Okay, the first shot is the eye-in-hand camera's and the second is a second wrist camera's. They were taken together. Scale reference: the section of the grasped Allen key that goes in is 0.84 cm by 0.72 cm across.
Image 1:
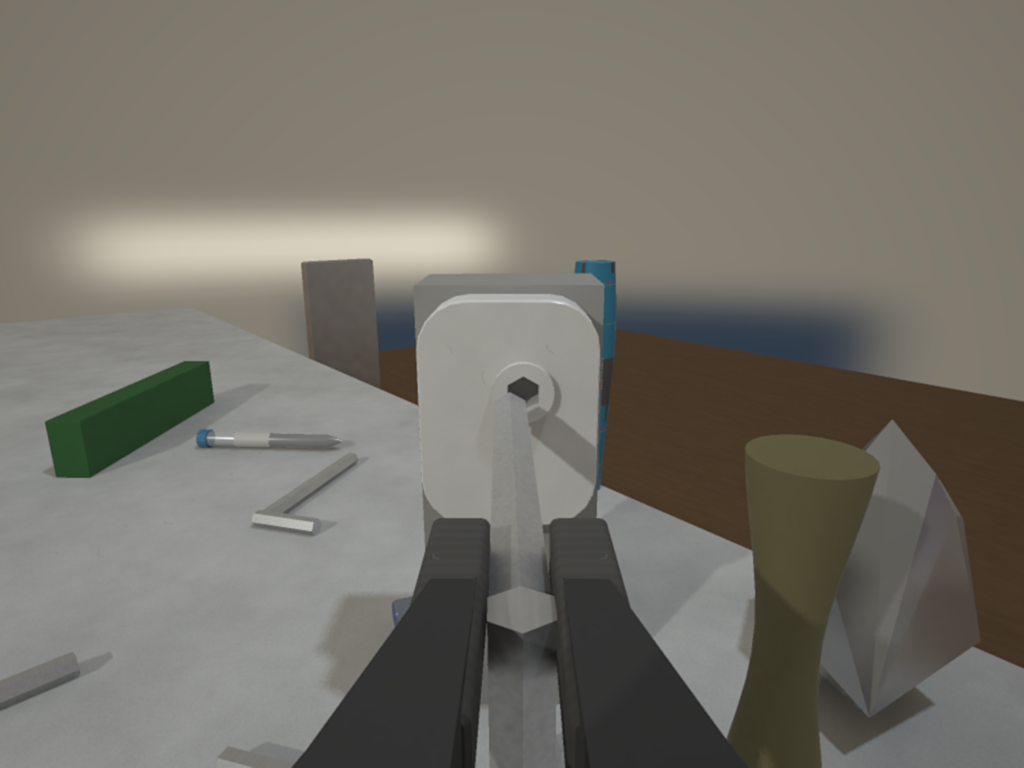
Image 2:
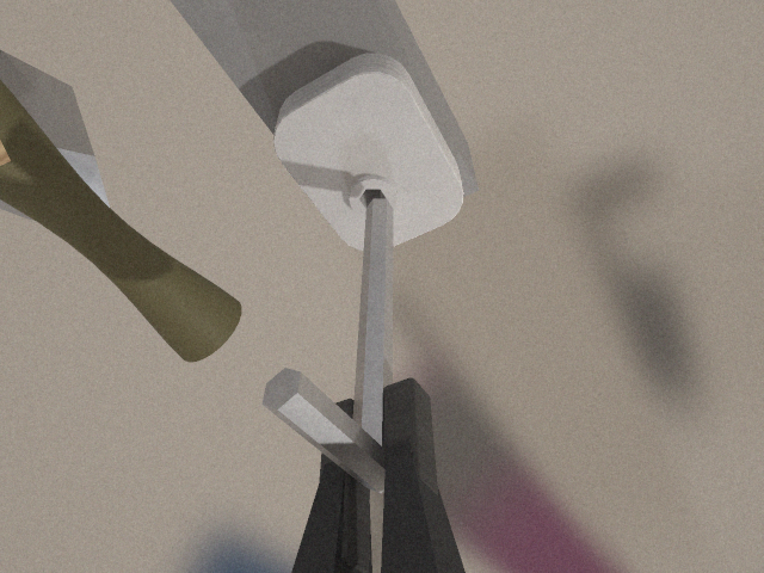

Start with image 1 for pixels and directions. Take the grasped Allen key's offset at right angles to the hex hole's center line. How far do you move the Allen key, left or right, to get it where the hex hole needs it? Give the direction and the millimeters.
3.2 mm right
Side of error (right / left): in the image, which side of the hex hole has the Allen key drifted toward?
Left
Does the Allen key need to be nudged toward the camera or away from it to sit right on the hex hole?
Toward it
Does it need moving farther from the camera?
No.
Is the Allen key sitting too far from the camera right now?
Yes
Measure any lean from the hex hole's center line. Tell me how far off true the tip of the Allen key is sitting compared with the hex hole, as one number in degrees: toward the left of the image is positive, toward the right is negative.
1.7°
